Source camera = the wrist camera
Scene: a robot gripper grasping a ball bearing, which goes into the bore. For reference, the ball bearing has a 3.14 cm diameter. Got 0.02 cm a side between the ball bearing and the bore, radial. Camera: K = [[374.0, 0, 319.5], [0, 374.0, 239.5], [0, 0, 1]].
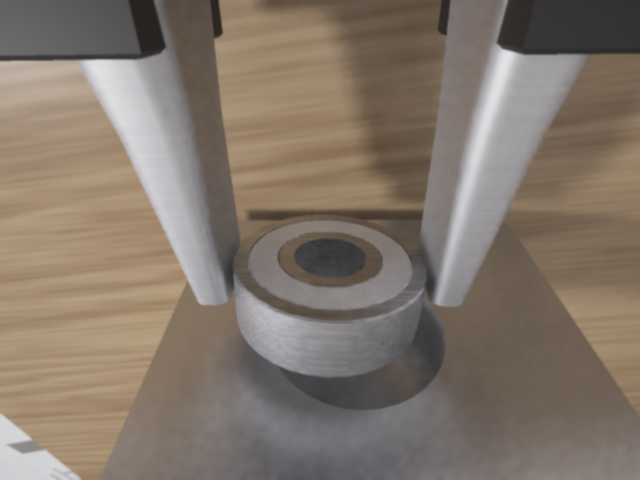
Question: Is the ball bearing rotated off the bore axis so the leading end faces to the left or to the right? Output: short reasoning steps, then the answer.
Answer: Leading end at (327,305)
10 mm back along its center line: (330,257)
If it were straight, that would be at (326,262)
The difference has a component of 3.0 px to the right
At about 6.15 px/mm, that's 3.0 / 6.15 = 0.5 mm
Its tail end leans asin(0.5 / 10) = 3° that way, so its leading end points to the left
Answer: Left
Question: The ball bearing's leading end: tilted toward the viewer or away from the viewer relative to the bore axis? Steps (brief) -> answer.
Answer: Leading end at (327,305)
10 mm back along its center line: (330,257)
If it were straight, that would be at (326,262)
The difference has a component of 5.0 px away from the viewer
At about 3.96 px/mm, that's 5.0 / 3.96 = 1.3 mm
Its tail end leans asin(1.3 / 10) = 7° that way, so its leading end points toward the viewer
Answer: Toward
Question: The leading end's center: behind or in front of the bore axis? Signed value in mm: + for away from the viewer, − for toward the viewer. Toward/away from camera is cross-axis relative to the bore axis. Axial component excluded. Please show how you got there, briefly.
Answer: Leading end at (327,305), bore at (355,326)
Gap along the axis ≈ 4.8 mm
Pushed straight in, it lands at (327,323)
Its miss has a component of 2.2 px away from the viewer
Scale that way ≈ 4.24 px/mm
Offset = 2.2 / 4.24 = 0.5 mm
Answer: 0.5
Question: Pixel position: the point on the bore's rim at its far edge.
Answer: (355,269)
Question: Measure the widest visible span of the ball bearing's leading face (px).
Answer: 180 px
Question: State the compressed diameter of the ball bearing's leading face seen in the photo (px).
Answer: 118 px
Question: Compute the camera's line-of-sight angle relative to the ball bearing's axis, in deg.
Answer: 50°
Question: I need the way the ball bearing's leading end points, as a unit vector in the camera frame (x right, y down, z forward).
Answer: [-0.04, 0.87, 0.50]
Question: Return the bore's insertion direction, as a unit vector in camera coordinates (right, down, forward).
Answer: [0.01, 0.80, 0.60]
